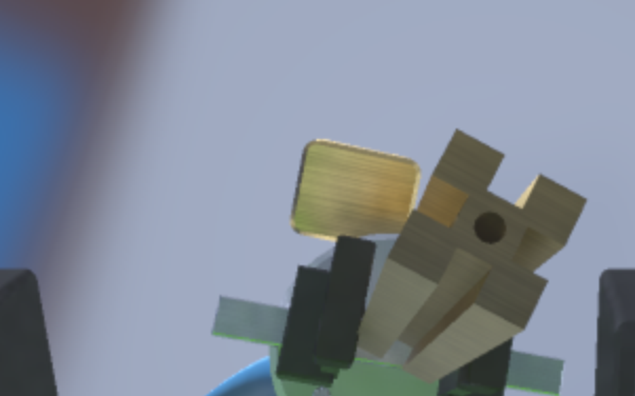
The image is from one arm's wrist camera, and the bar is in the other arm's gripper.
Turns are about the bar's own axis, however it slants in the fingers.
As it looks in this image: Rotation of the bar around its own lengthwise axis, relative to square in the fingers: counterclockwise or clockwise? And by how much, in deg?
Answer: 17 degrees clockwise

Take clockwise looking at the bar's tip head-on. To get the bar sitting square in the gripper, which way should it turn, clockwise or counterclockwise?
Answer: counterclockwise

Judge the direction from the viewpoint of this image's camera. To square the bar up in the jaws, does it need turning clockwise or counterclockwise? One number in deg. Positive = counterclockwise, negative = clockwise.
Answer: 17
